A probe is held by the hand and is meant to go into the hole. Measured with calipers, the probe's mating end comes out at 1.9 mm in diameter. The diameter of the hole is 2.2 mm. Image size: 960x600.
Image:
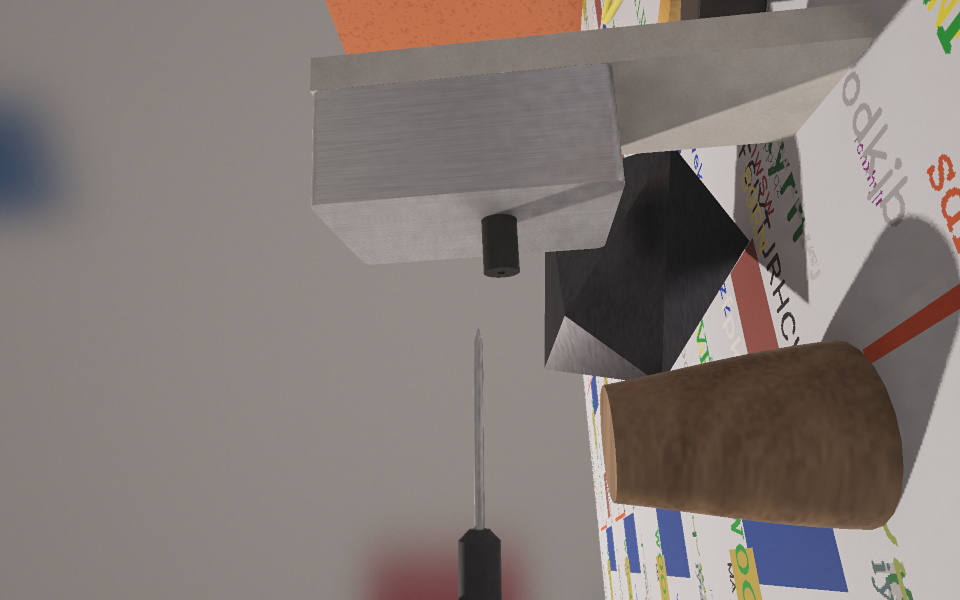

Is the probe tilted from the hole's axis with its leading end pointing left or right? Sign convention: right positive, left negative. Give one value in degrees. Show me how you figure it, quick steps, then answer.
Leading end at (478, 328)
30 mm back along its center line: (479, 484)
If it were straight, that would be at (485, 484)
The difference has a component of 5.9 px left
At about 5.3 px/mm, that's 5.9 / 5.3 = 1.1 mm
Its rear end leans asin(1.1 / 30) = 2° that way, so its leading end points right
Answer: 2
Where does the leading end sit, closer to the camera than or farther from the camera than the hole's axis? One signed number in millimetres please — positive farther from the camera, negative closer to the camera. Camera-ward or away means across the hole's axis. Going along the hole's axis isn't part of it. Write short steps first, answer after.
Leading end at (478, 328), hole at (501, 272)
Gap along the axis ≈ 18.7 mm
Pushed straight in, it lands at (474, 240)
Its miss has a component of 33.5 px closer to the camera
Scale that way ≈ 1.32 px/mm
Offset = 33.5 / 1.32 = 25.4 mm
Answer: -25.4
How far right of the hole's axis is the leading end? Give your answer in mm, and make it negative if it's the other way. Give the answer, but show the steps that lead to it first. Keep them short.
Leading end at (478, 328), hole at (501, 272)
Gap along the axis ≈ 18.7 mm
Pushed straight in, it lands at (474, 240)
Its miss has a component of 25.8 px left
Scale that way ≈ 4.38 px/mm
Offset = 25.8 / 4.38 = 5.9 mm
Answer: -5.9
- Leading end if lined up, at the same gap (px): (505, 347)
